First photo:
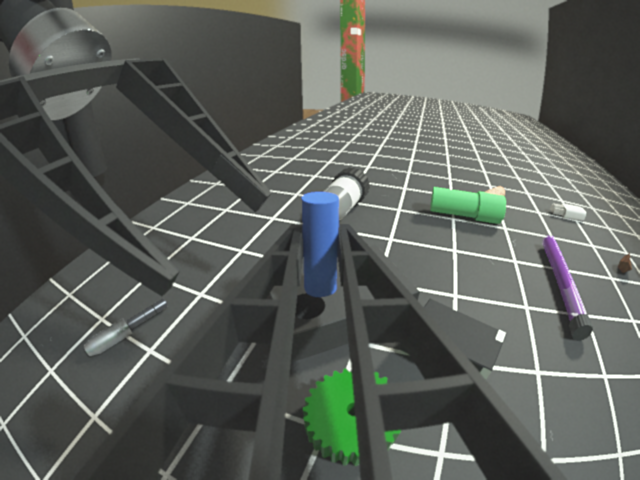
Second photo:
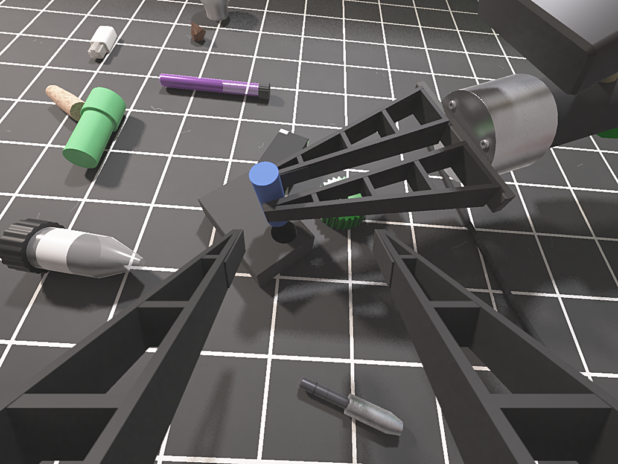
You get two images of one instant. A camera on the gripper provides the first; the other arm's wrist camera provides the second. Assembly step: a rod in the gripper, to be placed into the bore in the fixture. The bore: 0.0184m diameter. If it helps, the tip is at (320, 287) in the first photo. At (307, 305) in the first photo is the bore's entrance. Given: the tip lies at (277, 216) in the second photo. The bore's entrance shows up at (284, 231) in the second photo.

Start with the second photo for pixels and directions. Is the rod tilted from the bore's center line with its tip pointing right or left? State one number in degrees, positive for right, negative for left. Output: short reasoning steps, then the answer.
Tip at (277, 216)
30 mm back along its center line: (269, 190)
If it were straight, that would be at (276, 189)
The difference has a component of 7.1 px left
At about 1.76 px/mm, that's 7.1 / 1.76 = 4.0 mm
Its tail end leans asin(4.0 / 30) = 8° that way, so its tip points right
Answer: 8
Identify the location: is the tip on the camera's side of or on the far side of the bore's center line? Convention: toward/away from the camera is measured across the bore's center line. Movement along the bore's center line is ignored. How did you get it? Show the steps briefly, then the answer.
The second photo: tip at (277, 216), bore at (284, 231)
The first photo: tip at (320, 287), bore at (307, 305)
Let g be the gap along the axis, d the offset away from the second photo's camera, and s the offset to the right in the second photo
s ≈ -3.8 mm
In the second photo it looks 10.1 mm out along the axis: 0.47 g + 0.88 d + 0.02 s = 10.1
In the first photo it looks 8.4 mm out along the axis: 0.69 g - 0.22 d - 0.69 s = 8.4
Solving: g = 10.3 mm, d = 6.1 mm
Answer: far side
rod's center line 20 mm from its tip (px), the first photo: (320, 251)
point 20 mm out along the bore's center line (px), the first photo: (305, 275)
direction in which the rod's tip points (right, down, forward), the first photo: [0.00, 0.92, 0.40]
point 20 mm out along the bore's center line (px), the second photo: (283, 216)
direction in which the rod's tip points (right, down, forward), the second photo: [0.07, 0.45, 0.89]
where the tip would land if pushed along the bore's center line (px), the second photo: (278, 224)
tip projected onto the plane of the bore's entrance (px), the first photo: (320, 302)
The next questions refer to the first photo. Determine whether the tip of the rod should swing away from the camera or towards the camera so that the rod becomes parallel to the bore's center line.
away
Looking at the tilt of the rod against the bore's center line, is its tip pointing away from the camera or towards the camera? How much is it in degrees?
8° towards
